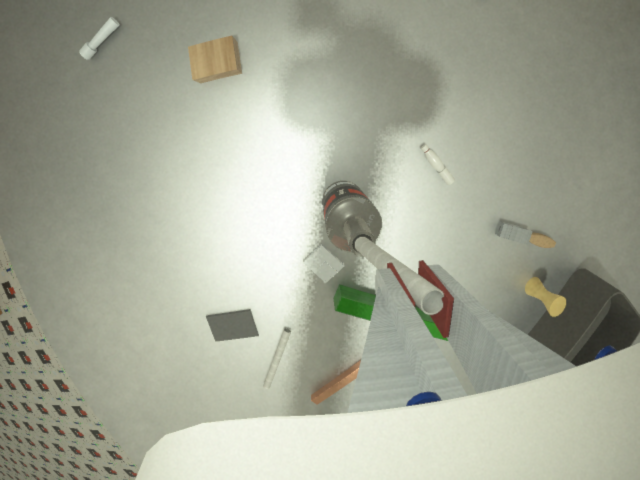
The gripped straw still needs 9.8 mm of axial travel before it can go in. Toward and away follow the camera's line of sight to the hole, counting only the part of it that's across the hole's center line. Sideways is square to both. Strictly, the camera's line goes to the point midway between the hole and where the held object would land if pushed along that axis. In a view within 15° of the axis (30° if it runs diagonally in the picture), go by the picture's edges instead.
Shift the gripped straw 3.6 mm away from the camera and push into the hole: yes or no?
No. Tilt the gripped straw's back end 8 degrees left and 4 degrees away from the camera, pivoting on its tip. Then make that move, and push it straight in.
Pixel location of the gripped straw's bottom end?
(362, 244)
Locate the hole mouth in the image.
(362, 243)
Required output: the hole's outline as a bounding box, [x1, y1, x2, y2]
[352, 234, 372, 253]
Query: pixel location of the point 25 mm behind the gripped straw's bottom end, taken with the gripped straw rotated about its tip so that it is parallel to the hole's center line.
(370, 263)
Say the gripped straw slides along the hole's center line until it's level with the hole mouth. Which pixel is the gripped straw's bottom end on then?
(359, 238)
